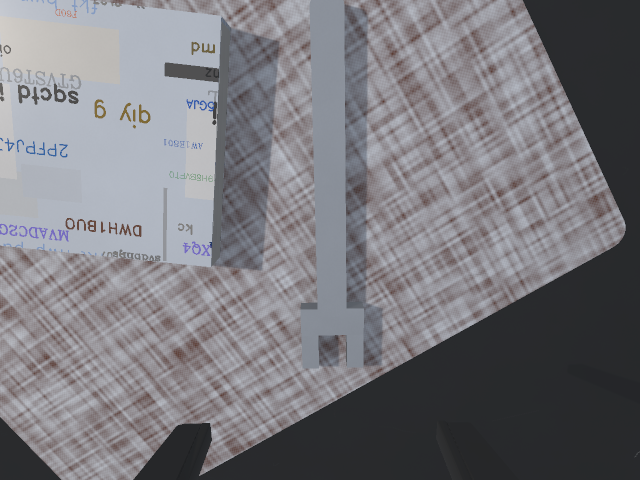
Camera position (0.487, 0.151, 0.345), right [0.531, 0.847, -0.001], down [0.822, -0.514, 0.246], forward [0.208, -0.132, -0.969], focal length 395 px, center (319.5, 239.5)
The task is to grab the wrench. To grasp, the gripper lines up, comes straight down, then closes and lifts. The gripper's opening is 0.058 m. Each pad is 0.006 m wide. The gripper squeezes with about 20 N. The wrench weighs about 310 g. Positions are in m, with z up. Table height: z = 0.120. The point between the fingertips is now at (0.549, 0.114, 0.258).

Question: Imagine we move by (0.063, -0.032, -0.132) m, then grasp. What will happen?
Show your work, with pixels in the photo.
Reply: Open fingertips: (286, 375) and (378, 375)
Their height above the table: 0.006 m
Way in: clear.
Between the pads: nothing. They close 0.005 m to the side of it.
Answer: The fingers miss it, and close on air.

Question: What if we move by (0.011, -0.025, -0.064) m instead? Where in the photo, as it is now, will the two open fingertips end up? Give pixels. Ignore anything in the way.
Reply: (219, 368) and (354, 366)

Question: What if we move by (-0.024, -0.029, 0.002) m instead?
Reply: (58, 420) and (289, 418)

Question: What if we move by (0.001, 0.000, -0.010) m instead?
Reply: (224, 408) and (428, 406)

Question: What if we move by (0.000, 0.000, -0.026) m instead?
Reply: (233, 373) and (413, 371)

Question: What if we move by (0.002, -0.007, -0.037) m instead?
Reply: (226, 370) and (391, 369)

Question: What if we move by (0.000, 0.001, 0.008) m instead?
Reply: (206, 452) and (450, 450)

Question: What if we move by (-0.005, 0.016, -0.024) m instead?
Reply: (265, 341) and (453, 339)

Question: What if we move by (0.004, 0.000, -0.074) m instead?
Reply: (261, 317) and (392, 316)
